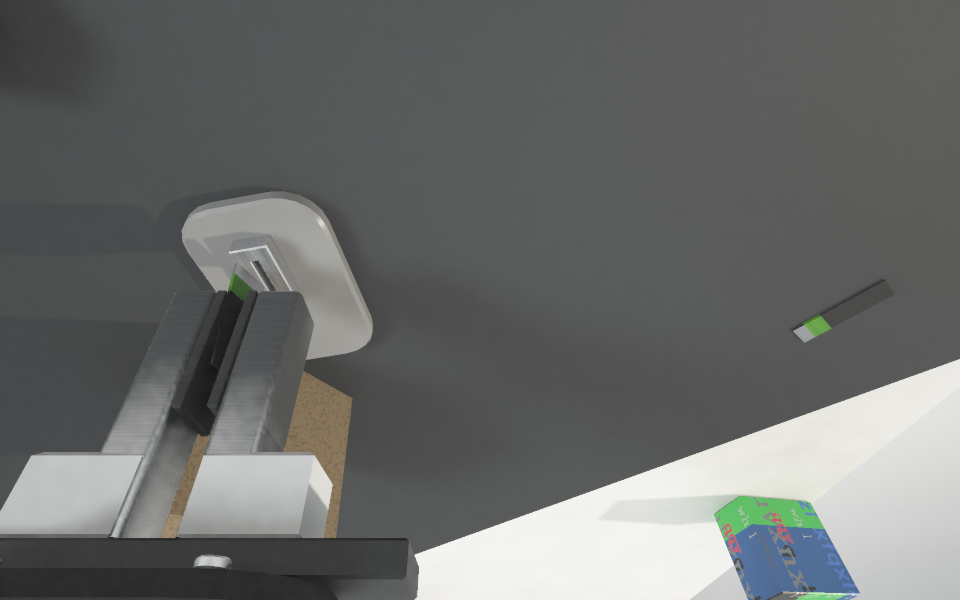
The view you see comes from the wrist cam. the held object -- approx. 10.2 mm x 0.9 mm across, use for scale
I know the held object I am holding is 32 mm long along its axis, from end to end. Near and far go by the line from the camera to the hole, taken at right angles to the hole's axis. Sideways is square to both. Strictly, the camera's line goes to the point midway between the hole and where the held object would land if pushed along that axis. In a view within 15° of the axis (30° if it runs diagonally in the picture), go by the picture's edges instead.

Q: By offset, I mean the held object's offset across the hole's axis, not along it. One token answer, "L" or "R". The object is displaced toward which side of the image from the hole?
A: L

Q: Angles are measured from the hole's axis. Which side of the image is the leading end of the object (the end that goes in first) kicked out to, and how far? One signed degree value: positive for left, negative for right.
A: 5.0°

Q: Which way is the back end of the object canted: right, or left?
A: It's canted right.

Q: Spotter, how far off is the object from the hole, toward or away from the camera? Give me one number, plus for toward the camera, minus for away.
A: +2 mm

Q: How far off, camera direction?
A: 2 mm too close to the camera.

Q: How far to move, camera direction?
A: 2 mm away from the camera.

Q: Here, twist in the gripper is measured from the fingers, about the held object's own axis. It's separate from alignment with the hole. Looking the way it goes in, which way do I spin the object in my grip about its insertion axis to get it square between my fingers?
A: Clockwise

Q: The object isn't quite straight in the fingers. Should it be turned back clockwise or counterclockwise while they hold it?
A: It should be turned back clockwise, 22.2 degrees.

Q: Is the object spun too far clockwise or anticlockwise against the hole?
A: anticlockwise

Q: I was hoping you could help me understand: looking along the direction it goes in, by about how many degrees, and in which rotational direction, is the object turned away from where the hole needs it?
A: 13.3° counterclockwise
